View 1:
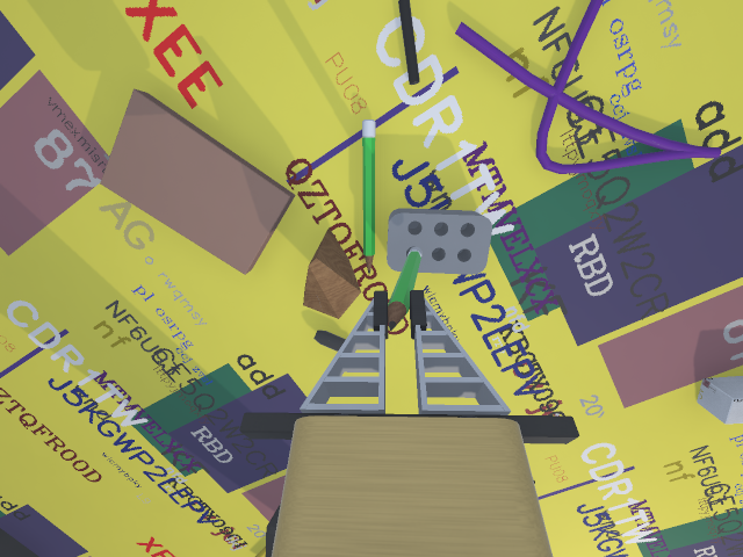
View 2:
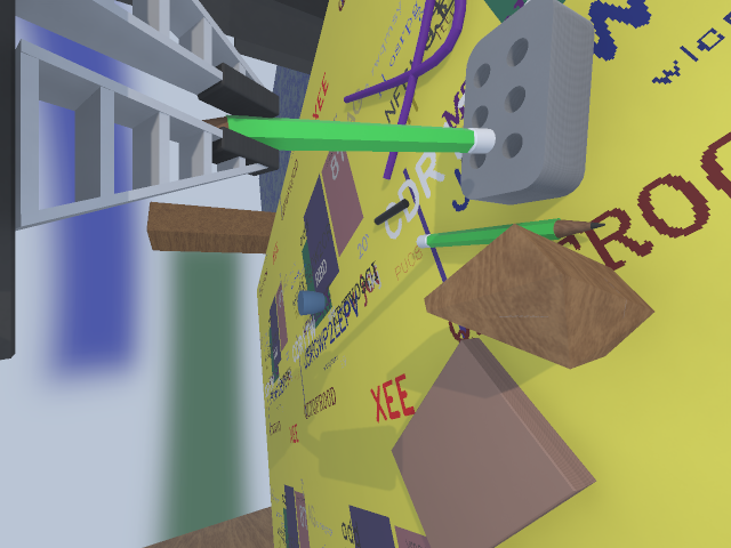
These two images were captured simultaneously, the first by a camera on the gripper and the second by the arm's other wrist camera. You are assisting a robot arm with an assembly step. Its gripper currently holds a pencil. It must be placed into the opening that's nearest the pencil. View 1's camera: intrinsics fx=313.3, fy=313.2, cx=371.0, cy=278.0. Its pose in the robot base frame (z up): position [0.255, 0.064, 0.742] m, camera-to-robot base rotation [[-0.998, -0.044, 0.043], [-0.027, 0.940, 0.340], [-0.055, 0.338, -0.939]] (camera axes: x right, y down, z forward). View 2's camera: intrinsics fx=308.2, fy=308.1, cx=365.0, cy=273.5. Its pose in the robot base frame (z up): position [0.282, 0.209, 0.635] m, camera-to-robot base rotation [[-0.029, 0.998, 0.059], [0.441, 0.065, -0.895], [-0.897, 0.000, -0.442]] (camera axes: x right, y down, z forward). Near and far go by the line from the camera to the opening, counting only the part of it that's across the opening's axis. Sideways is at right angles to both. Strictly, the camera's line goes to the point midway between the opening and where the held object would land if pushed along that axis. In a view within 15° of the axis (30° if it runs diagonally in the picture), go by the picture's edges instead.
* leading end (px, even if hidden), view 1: x=415, y=253
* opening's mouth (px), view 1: x=413, y=253
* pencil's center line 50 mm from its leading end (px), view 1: x=408, y=275
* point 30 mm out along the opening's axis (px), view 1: x=416, y=266
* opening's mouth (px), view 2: x=511, y=145
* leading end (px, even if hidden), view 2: x=488, y=141
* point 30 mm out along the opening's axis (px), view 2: x=453, y=130
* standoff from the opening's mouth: 10 mm
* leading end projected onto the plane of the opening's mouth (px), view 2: x=505, y=145
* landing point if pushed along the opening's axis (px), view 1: x=414, y=249
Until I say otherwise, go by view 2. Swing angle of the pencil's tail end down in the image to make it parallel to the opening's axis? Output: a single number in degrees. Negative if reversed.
-8
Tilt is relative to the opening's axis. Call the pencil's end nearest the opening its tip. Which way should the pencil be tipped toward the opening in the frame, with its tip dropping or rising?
dropping
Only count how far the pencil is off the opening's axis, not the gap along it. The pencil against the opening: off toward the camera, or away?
away
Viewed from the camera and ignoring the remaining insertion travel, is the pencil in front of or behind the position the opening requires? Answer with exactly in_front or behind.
behind
